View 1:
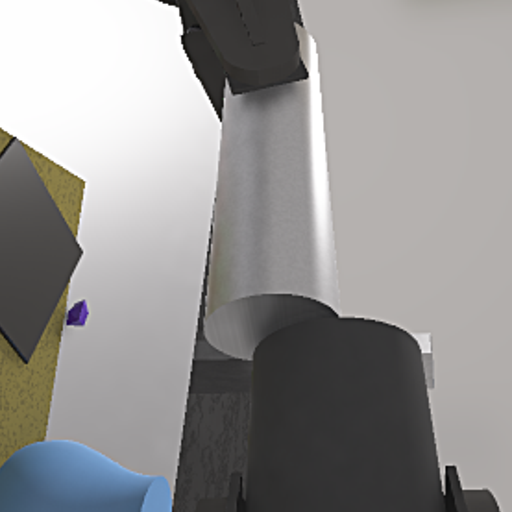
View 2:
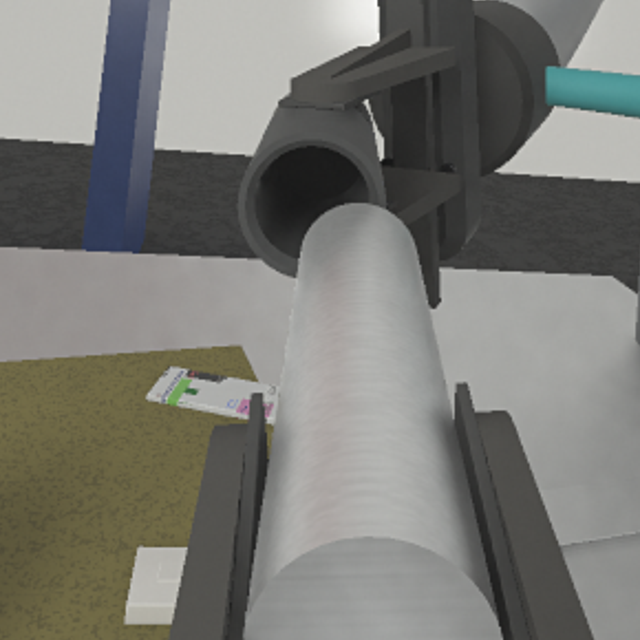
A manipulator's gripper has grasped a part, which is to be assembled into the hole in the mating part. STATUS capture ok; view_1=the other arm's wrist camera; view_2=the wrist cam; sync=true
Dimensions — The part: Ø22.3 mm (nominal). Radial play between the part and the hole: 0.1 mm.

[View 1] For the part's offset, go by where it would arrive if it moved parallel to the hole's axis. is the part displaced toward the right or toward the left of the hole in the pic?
toward the left
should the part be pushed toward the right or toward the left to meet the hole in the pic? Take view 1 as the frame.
toward the right
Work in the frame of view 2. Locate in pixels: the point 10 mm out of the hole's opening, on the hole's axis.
x=309, y=225
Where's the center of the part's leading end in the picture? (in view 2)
x=358, y=260
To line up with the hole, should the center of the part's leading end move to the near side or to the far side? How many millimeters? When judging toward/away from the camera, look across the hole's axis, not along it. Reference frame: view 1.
8.1 mm to the far side
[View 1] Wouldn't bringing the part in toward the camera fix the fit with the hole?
No
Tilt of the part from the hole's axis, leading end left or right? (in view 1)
Right
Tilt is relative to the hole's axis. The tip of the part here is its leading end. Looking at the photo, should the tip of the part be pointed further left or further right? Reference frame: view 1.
It should be pointed further left.
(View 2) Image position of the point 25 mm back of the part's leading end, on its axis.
x=361, y=333
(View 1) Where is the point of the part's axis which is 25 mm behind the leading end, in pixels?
x=273, y=209
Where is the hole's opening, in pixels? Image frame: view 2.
x=312, y=206
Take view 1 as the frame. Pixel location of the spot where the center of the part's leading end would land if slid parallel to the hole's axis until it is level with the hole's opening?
x=273, y=337
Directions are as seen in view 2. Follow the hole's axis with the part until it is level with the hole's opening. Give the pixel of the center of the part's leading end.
x=358, y=257
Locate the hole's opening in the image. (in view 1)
x=336, y=359
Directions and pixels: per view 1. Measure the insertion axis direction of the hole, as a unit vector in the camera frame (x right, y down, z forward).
[0.02, 0.69, -0.72]
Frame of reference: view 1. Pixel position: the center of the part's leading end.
x=273, y=330
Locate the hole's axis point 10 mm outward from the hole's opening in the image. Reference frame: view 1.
x=334, y=305
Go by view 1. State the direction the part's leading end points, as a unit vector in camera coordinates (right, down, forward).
[0.06, 0.69, -0.73]
